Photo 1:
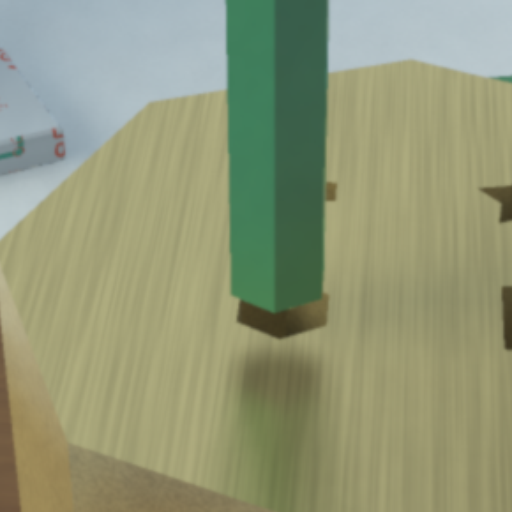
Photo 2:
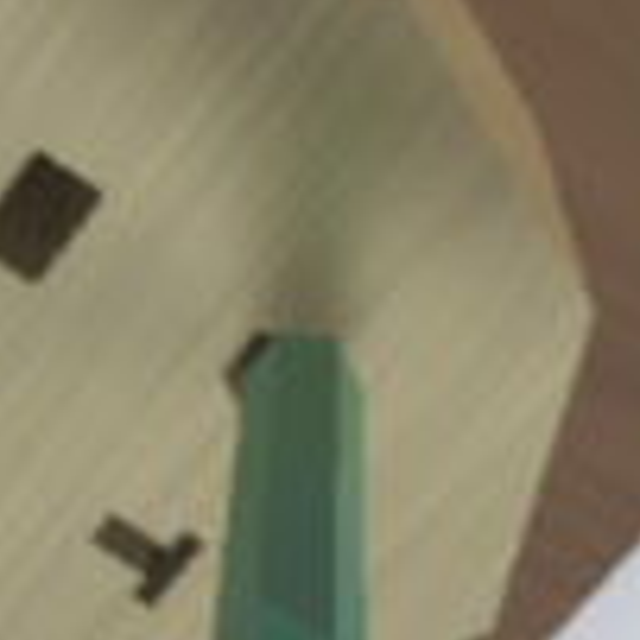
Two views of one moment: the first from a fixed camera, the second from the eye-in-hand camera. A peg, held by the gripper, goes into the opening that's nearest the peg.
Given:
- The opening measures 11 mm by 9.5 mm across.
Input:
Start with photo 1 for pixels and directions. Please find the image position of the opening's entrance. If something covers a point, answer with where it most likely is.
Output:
[283, 308]
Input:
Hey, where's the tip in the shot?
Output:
[278, 283]
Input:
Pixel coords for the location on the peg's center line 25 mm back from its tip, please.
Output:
[278, 69]
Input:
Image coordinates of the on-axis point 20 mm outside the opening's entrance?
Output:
[283, 147]
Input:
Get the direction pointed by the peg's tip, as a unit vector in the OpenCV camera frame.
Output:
[-0.02, 0.80, 0.59]
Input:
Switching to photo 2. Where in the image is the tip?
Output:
[303, 380]
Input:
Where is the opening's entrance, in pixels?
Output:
[278, 380]
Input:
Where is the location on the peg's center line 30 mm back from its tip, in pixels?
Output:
[293, 562]
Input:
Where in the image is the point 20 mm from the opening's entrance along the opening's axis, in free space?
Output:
[269, 488]
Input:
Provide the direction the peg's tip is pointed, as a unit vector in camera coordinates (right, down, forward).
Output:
[0.00, -0.32, 0.95]
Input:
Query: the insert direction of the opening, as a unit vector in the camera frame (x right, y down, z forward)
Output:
[0.00, -0.32, 0.95]
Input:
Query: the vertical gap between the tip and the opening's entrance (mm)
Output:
6.0 mm
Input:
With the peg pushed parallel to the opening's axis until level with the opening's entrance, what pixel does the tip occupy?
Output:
[305, 351]
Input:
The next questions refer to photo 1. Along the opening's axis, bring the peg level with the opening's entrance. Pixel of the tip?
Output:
[278, 329]
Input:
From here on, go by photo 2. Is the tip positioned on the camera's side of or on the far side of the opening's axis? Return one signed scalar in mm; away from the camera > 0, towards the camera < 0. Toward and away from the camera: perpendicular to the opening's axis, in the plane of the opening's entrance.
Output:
-3.1
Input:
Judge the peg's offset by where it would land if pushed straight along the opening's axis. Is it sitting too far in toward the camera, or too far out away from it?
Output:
Too far in toward the camera
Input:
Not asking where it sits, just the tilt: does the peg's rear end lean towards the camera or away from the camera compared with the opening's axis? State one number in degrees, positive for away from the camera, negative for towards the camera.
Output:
0
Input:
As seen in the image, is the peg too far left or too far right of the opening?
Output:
Too far right
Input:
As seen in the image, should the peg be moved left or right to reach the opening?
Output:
Left
